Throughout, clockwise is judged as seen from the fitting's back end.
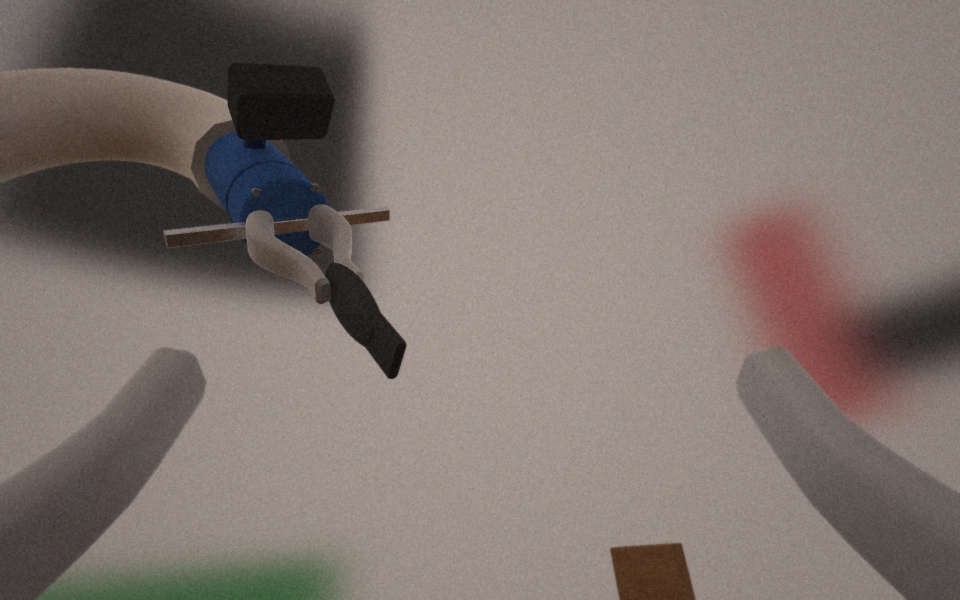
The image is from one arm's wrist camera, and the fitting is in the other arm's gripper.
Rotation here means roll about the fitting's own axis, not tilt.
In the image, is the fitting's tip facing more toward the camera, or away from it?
Toward
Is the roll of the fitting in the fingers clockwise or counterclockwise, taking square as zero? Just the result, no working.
Counterclockwise
